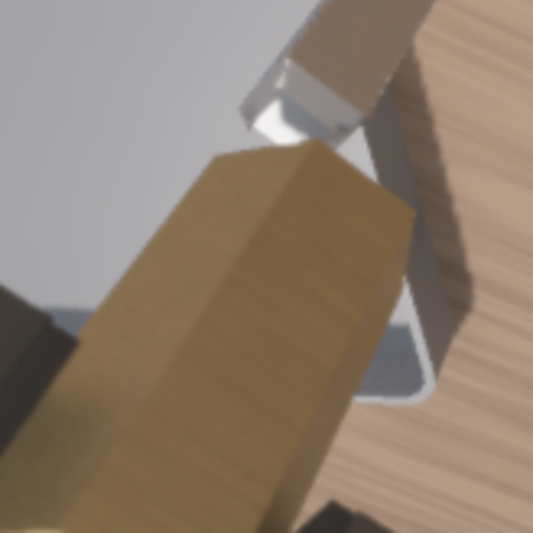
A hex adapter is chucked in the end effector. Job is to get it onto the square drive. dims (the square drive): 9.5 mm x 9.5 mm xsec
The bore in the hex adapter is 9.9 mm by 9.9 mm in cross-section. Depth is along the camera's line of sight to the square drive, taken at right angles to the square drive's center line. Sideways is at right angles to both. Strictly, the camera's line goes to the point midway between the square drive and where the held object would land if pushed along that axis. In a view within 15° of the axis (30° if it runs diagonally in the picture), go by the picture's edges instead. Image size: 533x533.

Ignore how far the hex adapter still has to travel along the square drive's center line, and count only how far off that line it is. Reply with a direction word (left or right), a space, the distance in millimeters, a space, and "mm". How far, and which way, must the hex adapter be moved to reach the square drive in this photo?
left 6.1 mm
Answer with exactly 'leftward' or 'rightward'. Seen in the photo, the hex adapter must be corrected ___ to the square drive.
leftward
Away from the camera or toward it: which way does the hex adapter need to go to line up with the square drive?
toward
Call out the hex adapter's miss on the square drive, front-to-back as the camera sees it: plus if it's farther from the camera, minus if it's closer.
+1.0 mm
